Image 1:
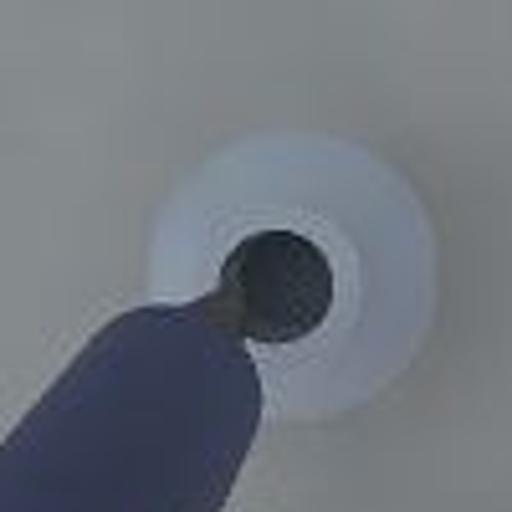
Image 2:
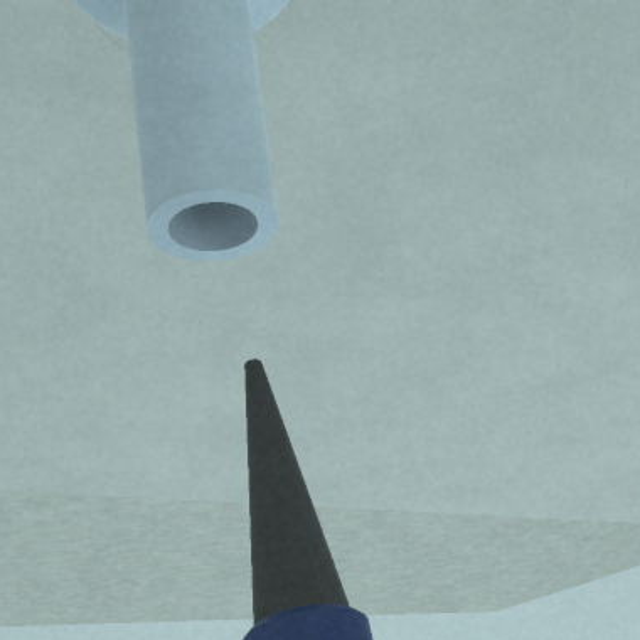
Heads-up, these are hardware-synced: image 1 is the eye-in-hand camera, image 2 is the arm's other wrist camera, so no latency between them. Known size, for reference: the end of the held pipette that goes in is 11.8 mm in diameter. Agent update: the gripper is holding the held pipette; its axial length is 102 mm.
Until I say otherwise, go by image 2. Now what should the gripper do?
Tilt the held pipette's back end 3.0° left and 10.9° away from the camera, pivoting on its tip. Move the held pipette 3.1 mm left. Then push it straight in.
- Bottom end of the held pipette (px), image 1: [233, 292]
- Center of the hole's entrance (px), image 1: [275, 287]
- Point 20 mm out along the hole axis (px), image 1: [266, 293]
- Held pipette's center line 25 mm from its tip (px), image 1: [193, 356]
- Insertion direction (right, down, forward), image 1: [0.16, -0.12, 0.98]
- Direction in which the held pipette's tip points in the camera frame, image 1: [0.23, -0.30, 0.93]
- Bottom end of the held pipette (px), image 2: [253, 364]
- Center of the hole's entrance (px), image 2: [213, 227]
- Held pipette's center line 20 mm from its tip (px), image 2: [278, 495]
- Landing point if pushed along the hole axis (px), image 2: [235, 224]
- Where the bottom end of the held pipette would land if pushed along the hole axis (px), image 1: [246, 286]

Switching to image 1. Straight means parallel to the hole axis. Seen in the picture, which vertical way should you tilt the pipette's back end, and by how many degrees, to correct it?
Up, 10.5°

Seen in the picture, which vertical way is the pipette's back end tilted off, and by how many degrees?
Down, 10.5°
